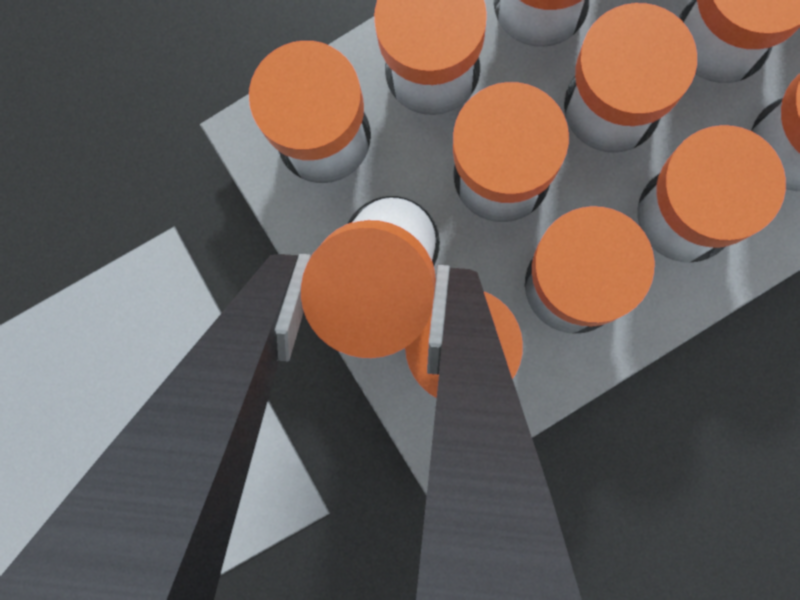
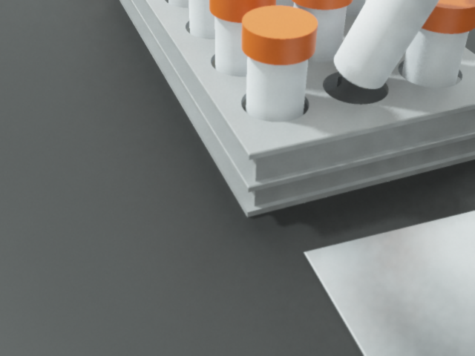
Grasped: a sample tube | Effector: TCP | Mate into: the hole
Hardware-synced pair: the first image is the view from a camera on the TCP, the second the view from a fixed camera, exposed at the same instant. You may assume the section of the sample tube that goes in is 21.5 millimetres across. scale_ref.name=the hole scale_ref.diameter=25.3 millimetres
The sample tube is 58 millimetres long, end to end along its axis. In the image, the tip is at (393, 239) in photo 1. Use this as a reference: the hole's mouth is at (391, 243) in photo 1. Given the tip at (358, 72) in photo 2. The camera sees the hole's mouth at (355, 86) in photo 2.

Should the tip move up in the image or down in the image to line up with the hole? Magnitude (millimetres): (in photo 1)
0 mm
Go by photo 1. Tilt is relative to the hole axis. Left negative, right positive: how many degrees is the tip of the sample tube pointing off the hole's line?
2°
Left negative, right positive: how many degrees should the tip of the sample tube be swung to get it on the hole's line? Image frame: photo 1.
-2°
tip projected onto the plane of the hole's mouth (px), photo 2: (356, 85)
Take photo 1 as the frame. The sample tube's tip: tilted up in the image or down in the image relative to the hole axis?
up
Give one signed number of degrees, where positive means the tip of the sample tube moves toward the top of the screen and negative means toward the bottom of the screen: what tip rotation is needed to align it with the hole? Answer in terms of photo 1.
-21
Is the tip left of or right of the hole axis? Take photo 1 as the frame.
right
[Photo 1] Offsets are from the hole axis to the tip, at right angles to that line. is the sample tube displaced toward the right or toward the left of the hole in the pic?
toward the right
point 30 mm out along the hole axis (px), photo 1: (383, 219)
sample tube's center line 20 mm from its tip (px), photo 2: (384, 29)
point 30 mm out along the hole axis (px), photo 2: (366, 14)
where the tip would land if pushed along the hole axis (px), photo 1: (394, 244)
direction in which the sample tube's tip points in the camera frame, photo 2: [-0.35, 0.66, 0.66]
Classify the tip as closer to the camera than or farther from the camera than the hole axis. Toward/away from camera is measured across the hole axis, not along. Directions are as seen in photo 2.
farther
